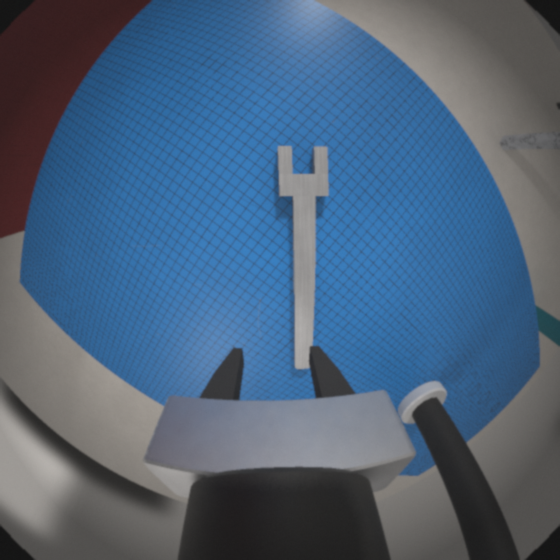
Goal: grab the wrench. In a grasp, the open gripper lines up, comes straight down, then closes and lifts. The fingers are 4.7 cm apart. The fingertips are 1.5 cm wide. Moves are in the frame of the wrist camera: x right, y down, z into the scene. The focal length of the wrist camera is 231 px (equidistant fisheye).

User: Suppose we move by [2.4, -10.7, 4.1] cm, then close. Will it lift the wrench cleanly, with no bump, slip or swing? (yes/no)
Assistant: yes

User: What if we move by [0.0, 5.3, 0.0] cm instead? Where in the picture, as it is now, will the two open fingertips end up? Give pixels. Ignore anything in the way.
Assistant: [246, 417] and [306, 415]

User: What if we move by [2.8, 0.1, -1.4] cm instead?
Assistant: [282, 363] and [351, 359]

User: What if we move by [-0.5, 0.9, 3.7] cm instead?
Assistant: [243, 352] and [297, 351]

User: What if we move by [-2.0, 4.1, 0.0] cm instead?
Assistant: [220, 402] and [280, 403]
